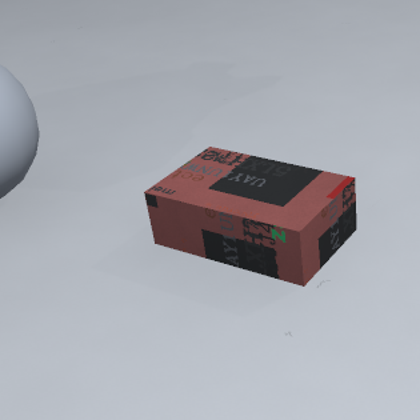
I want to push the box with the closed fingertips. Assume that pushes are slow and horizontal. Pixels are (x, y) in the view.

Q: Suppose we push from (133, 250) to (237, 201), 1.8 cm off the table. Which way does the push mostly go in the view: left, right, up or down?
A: right

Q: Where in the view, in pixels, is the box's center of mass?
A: (253, 211)

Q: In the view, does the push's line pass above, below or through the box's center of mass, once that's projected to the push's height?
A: Through it

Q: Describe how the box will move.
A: It slides along with almost no turn.
